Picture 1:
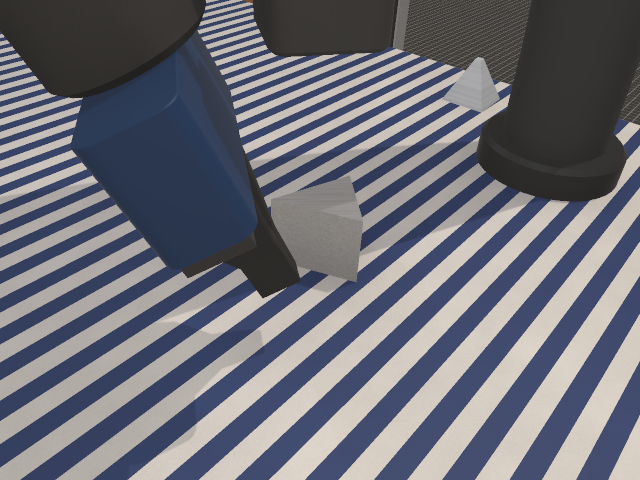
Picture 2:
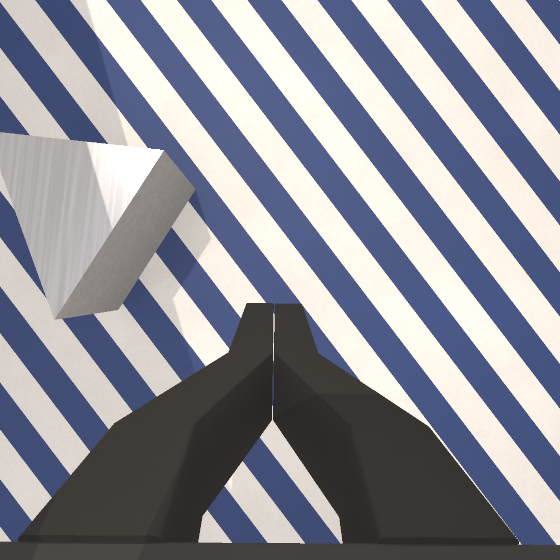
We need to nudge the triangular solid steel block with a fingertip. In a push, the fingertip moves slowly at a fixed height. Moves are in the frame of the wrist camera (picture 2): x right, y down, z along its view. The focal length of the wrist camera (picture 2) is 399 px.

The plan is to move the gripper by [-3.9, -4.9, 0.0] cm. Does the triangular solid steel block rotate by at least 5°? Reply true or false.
true

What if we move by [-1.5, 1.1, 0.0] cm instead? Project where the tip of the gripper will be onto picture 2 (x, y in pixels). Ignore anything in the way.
[210, 380]
